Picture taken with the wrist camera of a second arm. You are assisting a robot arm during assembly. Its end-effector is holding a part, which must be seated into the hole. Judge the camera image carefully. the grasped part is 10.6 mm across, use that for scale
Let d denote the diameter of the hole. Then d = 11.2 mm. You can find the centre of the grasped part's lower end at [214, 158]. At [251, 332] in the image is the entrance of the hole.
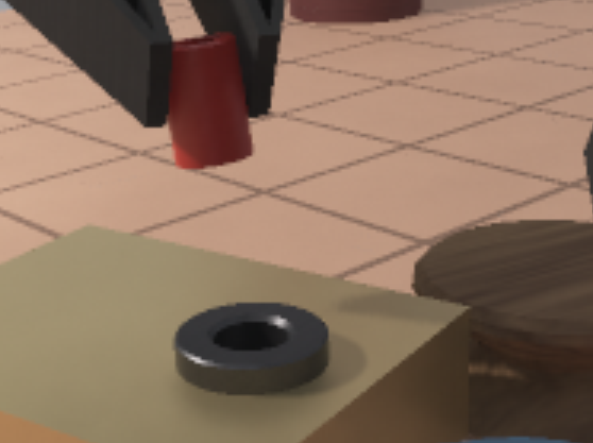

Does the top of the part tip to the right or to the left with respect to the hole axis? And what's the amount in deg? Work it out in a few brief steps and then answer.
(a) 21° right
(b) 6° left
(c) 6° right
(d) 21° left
Leading end at [214, 158]
10 mm back along its center line: [202, 84]
If it were straight, that would be at [210, 84]
The difference has a component of 8.2 px to the left
At about 7.63 px/mm, that's 8.2 / 7.63 = 1.1 mm
Its top leans asin(1.1 / 10) = 6° that way, so its leading end points to the right
So: b
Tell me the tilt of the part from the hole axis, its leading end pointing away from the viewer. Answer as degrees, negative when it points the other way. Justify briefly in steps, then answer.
Leading end at [214, 158]
10 mm back along its center line: [202, 84]
If it were straight, that would be at [210, 84]
The difference has a component of 1.3 px away from the viewer
At about 1.75 px/mm, that's 1.3 / 1.75 = 0.7 mm
Its top leans asin(0.7 / 10) = 4° that way, so its leading end points toward the viewer
So: -4
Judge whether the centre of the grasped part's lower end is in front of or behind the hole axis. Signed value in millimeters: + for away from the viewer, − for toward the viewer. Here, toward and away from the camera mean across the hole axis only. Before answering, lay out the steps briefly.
Leading end at [214, 158], hole at [251, 332]
Gap along the axis ≈ 29.3 mm
Pushed straight in, it lands at [226, 355]
Its miss has a component of 22.5 px toward the viewer
Scale that way ≈ 2.97 px/mm
Offset = 22.5 / 2.97 = 7.6 mm
So: -7.6
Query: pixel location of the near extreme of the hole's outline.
[252, 348]
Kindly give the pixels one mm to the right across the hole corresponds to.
6.8
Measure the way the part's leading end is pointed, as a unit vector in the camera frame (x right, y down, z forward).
[0.16, 0.95, 0.27]
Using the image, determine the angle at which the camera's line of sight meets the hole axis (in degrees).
65
